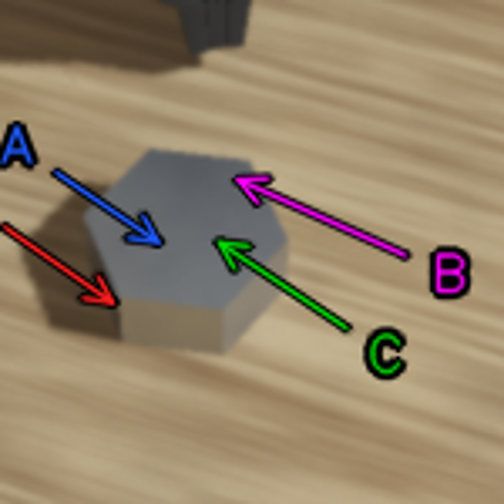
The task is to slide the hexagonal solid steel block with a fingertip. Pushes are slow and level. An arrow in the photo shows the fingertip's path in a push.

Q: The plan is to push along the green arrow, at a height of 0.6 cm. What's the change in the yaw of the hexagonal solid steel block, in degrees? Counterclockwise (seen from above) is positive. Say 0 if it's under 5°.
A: 39

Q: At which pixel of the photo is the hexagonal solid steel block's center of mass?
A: (186, 251)

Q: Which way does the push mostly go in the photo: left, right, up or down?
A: left
